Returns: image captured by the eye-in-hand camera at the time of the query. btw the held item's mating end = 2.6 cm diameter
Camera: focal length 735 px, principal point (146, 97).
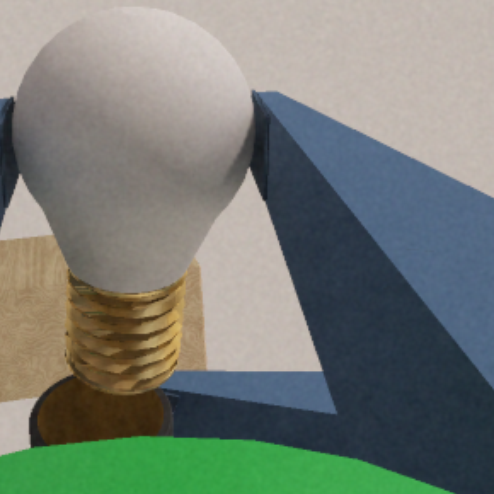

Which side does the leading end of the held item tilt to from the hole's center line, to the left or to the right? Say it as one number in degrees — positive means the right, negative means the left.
-3.9

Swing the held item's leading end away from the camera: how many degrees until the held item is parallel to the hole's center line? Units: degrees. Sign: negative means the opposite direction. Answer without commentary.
-2.9

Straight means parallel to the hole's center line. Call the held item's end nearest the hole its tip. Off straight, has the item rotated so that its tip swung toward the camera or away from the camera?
Away from the camera

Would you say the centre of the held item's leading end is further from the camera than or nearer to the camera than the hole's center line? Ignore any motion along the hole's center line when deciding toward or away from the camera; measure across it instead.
Further

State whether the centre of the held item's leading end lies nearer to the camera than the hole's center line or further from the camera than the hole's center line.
Further
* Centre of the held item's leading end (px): (122, 356)
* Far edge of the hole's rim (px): (100, 372)
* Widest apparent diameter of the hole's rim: 126 px
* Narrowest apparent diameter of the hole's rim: 90 px
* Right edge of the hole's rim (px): (163, 409)
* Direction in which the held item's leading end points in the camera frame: [-0.05, 0.94, 0.35]
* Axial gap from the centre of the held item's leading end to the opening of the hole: 0.9 cm
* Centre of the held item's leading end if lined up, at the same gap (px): (99, 380)
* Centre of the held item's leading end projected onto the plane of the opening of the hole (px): (123, 388)
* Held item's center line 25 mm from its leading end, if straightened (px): (118, 257)
